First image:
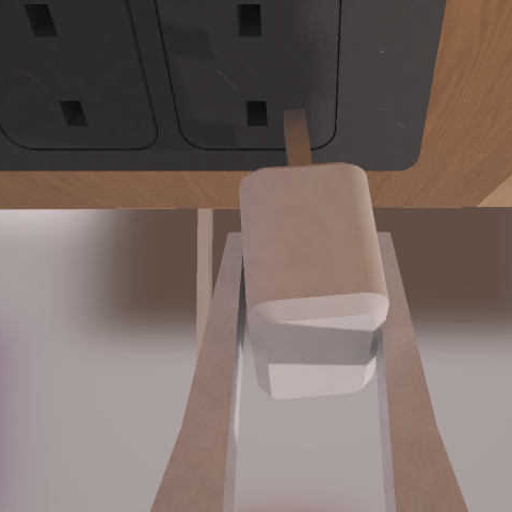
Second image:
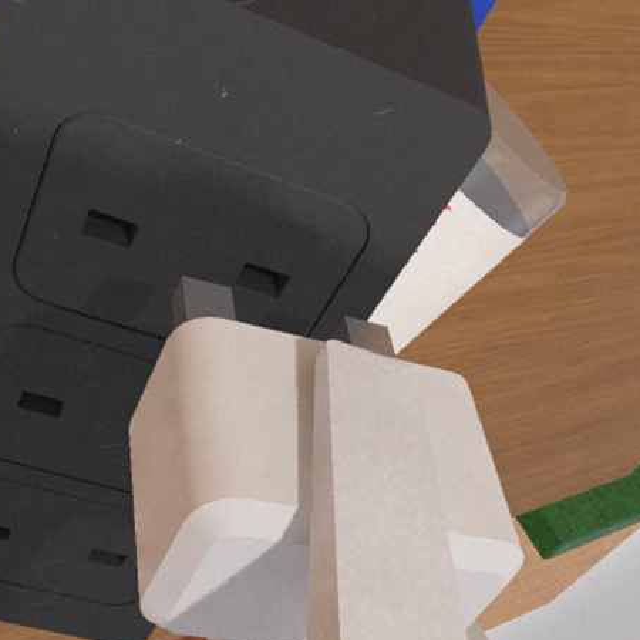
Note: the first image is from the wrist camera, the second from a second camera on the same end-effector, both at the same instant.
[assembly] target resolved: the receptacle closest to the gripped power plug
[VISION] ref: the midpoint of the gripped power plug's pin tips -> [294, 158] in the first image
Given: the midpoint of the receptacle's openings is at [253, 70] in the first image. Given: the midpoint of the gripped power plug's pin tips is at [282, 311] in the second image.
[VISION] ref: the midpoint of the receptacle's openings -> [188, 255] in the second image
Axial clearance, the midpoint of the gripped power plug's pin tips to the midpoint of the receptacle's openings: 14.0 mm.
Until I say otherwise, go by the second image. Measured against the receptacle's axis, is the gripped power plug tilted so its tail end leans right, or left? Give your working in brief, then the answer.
Tip at [282, 311]
20 mm back along its center line: [304, 426]
If it were straight, that would be at [279, 432]
The difference has a component of 24.2 px right
At about 8.59 px/mm, that's 24.2 / 8.59 = 2.8 mm
Its tail end leans asin(2.8 / 20) = 8° that way, so its tip points left
Answer: Right

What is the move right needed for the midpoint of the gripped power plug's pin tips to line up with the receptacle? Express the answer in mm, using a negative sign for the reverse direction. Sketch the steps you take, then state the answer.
Tip at [282, 311], receptacle at [188, 255]
Gap along the axis ≈ 14.0 mm
Pushed straight in, it lands at [284, 236]
Its miss has a component of 94.8 px right
Scale that way ≈ 7.4 px/mm
Offset = 94.8 / 7.4 = 12.8 mm
Answer: -12.8

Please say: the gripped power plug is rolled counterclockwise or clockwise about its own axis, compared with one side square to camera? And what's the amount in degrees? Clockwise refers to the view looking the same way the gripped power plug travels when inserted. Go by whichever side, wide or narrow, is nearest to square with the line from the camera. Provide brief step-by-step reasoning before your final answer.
Across its tip, its midline runs from [176, 285] to [380, 334]
Square to the camera, that would run from [173, 332] to [391, 290]
So it's rolled about 31° clockwise
Answer: Clockwise, 31°

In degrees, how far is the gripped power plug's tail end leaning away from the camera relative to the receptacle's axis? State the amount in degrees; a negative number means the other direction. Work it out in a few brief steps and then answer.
Tip at [282, 311]
20 mm back along its center line: [304, 426]
If it were straight, that would be at [279, 432]
The difference has a component of 6.4 px toward the camera
At about 5.51 px/mm, that's 6.4 / 5.51 = 1.2 mm
Its tail end leans asin(1.2 / 20) = 3° that way, so its tip points away from the camera
Answer: -3

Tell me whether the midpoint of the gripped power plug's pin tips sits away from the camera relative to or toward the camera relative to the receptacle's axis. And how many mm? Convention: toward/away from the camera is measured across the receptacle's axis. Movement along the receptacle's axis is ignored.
Toward, 4.6 mm

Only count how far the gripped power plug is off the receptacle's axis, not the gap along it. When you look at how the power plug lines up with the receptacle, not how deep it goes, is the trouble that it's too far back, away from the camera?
No
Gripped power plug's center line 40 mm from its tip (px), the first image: [315, 336]
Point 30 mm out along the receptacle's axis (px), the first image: [244, 176]
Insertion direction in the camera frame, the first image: [0.00, -0.81, 0.59]
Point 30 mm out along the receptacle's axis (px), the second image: [171, 424]
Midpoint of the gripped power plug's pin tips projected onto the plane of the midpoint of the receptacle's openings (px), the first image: [295, 112]

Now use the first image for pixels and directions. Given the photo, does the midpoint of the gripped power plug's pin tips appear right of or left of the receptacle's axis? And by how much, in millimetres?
Right, 9.2 mm

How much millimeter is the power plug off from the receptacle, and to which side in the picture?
9.2 mm to the right
